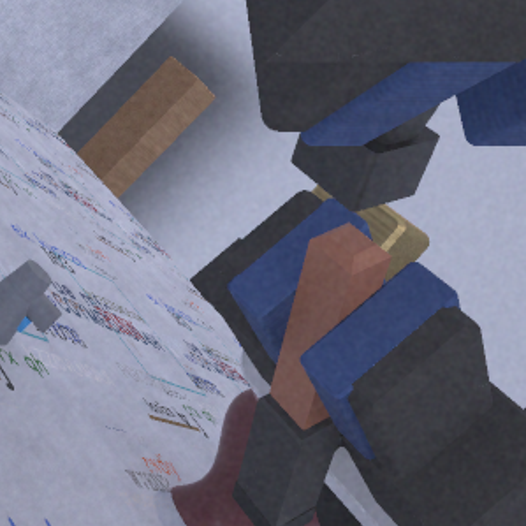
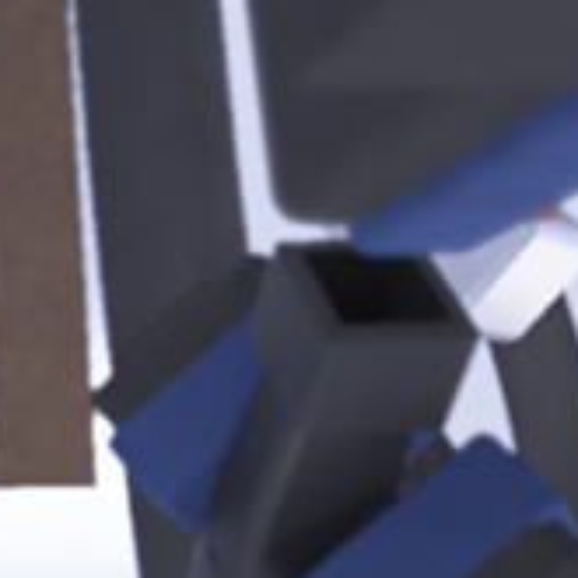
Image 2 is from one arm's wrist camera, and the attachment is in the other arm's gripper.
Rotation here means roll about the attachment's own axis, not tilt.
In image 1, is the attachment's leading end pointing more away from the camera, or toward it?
away

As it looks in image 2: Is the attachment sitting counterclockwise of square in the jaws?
no

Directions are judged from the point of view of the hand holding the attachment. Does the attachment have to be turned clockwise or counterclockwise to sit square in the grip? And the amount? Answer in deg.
clockwise, 23°

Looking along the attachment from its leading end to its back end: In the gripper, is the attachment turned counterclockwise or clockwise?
clockwise

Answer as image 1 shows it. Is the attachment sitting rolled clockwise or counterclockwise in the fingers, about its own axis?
counterclockwise
